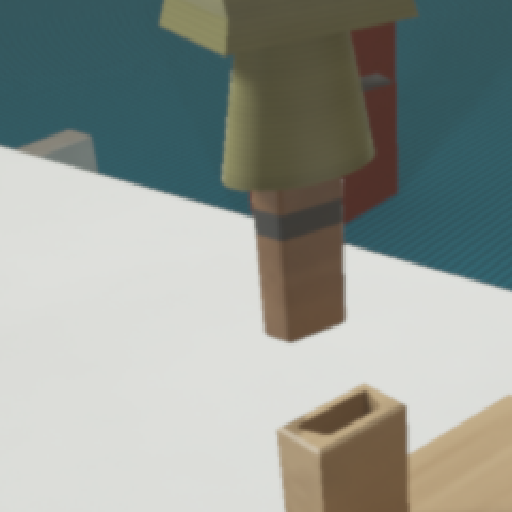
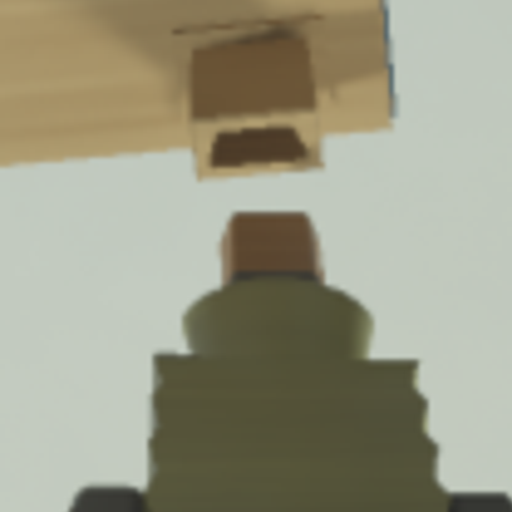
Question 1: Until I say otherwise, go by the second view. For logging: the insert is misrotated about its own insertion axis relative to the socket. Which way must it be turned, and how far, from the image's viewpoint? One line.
counterclockwise 6.4 degrees

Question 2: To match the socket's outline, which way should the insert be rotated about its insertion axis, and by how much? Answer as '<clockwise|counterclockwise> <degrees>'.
counterclockwise 6.4

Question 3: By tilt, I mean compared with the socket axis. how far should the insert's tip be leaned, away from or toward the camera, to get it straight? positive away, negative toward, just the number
-1.5°

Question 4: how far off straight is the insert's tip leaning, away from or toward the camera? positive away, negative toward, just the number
+1.5°

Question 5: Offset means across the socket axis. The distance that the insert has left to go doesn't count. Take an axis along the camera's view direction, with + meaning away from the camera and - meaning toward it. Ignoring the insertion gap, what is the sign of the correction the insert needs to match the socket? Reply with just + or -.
-

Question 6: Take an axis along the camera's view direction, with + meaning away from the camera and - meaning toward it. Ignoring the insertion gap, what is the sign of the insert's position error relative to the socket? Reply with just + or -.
+

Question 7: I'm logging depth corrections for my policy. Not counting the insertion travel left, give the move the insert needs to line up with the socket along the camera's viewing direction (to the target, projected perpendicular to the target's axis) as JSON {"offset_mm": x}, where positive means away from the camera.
{"offset_mm": -3.8}

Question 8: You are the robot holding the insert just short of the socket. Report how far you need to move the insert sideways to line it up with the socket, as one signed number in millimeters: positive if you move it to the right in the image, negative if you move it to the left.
-0.8 mm
